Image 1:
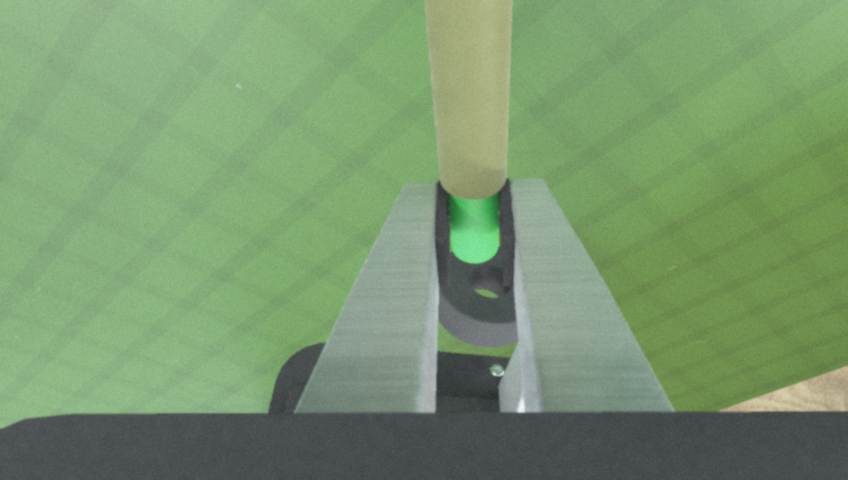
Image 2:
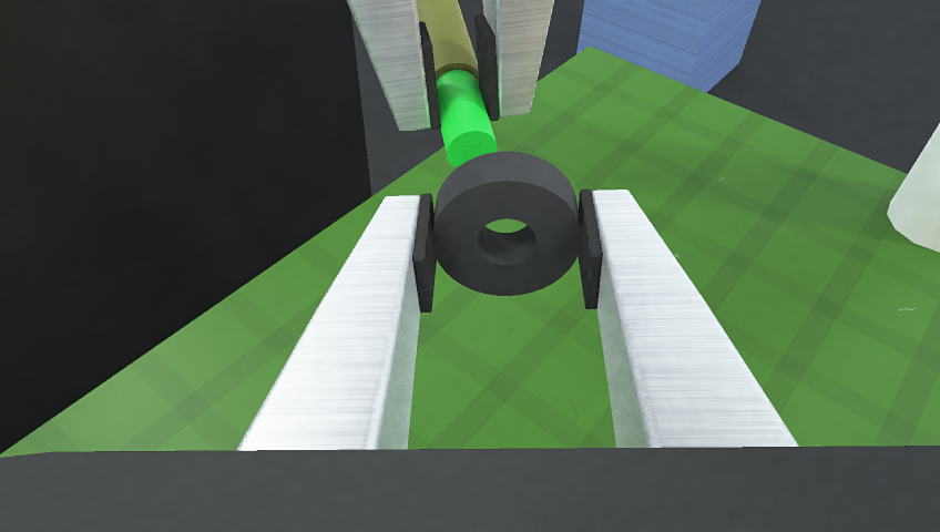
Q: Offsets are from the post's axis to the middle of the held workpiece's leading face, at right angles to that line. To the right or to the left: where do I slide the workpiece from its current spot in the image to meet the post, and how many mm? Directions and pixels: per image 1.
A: To the left, 3.6 mm
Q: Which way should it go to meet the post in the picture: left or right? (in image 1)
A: Left
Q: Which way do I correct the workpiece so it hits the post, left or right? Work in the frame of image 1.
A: left
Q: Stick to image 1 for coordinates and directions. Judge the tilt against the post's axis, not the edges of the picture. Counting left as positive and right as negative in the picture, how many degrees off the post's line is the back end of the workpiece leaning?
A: 11°
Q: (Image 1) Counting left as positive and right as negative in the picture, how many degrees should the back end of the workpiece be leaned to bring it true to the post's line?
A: -11°
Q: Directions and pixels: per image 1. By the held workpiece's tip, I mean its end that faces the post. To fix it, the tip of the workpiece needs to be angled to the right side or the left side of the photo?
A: It needs to be angled to the left side.
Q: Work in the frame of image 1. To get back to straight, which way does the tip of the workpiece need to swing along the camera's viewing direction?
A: Toward the camera
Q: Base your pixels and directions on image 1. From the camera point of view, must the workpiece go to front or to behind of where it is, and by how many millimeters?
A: To front, 1.5 mm
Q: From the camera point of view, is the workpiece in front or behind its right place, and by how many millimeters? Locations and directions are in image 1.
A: Behind, 1.5 mm
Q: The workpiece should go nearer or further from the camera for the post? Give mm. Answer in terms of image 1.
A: Nearer, 1.5 mm.
